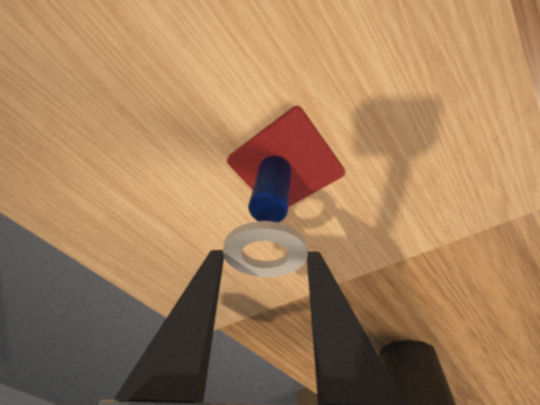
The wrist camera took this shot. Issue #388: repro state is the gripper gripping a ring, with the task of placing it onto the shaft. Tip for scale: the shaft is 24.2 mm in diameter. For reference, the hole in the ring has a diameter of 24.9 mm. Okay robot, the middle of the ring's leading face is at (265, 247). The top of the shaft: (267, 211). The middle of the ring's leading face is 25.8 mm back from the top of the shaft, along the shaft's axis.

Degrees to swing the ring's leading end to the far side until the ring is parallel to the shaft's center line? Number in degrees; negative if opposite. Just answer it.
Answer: 9
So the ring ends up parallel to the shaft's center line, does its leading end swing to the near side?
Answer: no
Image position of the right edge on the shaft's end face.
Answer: (284, 214)
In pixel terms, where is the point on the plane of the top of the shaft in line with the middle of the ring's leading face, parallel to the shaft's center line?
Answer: (270, 217)
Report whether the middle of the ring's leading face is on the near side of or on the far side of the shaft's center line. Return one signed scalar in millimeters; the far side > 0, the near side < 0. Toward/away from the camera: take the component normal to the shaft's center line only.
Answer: 4.0
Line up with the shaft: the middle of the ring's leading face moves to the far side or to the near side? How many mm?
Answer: near side, 4.0 mm
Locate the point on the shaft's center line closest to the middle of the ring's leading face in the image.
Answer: (262, 241)
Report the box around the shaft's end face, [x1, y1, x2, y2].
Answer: [250, 197, 284, 224]
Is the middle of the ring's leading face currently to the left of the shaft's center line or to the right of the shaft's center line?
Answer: right
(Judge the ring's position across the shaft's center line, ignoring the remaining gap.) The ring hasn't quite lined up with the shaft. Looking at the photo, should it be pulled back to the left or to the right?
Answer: It should be pulled back to the left.
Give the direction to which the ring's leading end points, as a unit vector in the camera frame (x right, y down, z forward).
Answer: [0.02, -0.71, 0.70]
